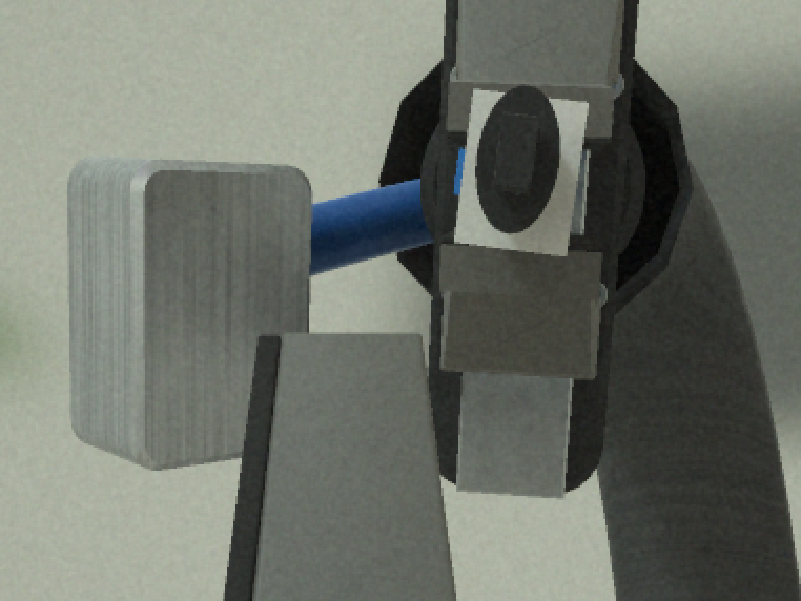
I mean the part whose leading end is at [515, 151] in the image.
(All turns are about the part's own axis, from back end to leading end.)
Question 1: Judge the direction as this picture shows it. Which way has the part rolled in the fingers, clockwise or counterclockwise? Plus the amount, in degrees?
clockwise, 4°
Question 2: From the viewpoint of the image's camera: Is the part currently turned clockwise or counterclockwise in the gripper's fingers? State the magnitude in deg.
clockwise, 4°
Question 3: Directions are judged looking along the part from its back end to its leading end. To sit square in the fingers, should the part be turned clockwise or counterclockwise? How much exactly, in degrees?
clockwise, 4°
